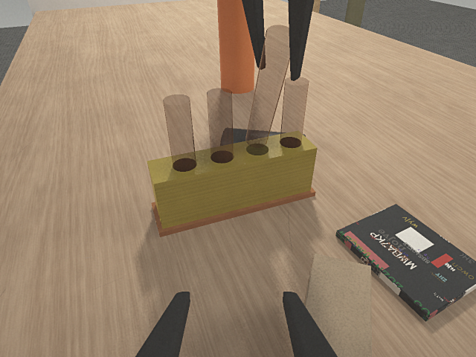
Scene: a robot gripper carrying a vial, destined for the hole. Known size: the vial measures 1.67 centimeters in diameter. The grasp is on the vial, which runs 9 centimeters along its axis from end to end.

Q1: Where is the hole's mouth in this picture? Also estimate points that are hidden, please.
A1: [257, 149]
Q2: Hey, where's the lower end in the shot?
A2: [256, 140]
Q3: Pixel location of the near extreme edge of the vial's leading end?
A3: [255, 147]
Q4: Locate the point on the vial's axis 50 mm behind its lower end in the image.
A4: [267, 90]
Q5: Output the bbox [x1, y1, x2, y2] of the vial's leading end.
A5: [246, 132, 265, 147]
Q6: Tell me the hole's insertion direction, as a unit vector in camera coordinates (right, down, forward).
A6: [0.01, 0.80, 0.60]
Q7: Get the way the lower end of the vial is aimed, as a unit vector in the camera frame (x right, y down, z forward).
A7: [-0.10, 0.54, 0.84]
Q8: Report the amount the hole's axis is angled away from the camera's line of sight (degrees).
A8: 58°
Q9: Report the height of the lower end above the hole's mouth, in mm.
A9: 4.9 mm
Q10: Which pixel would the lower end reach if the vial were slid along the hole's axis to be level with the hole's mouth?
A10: [256, 145]
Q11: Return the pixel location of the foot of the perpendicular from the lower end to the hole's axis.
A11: [257, 143]
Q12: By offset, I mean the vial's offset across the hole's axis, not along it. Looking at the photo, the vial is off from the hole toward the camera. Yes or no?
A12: No
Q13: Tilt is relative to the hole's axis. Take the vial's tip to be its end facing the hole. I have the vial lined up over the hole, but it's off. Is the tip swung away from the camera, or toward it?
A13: Away from the camera.
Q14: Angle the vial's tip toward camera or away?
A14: toward
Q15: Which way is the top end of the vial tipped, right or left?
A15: It's tipped right.
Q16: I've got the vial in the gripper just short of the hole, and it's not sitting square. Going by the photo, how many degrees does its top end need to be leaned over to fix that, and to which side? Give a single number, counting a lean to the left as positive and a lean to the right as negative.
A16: 8°
